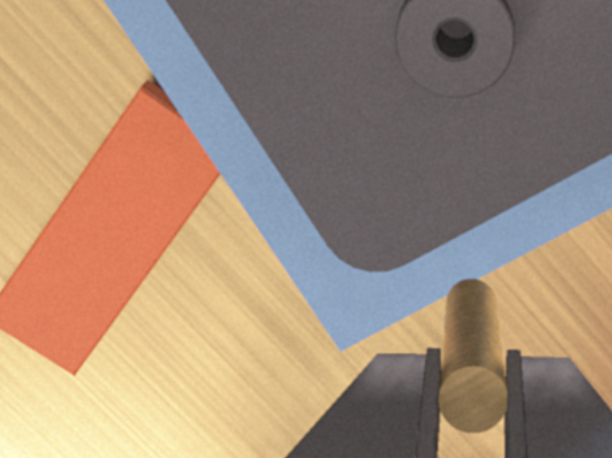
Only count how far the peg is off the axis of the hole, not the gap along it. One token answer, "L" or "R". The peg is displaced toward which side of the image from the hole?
R

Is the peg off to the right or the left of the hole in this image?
The right

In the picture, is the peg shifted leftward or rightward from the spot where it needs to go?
It's shifted rightward.

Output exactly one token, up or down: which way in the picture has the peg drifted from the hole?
down

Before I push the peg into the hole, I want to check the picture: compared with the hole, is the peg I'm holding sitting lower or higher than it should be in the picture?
lower

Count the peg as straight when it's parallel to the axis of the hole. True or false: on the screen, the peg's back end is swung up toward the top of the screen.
True

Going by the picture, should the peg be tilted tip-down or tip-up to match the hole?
tip-up
